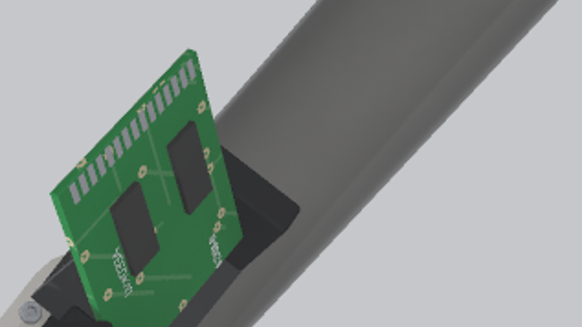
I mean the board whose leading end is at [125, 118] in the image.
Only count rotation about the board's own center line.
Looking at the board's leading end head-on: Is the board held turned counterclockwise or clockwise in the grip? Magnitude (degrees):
4.8° clockwise

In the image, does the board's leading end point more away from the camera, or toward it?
toward

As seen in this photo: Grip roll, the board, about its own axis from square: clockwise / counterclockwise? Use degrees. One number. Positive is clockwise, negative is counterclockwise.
4.8

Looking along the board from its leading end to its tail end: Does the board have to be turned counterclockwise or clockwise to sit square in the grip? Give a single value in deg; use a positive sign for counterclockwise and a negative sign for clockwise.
4.8
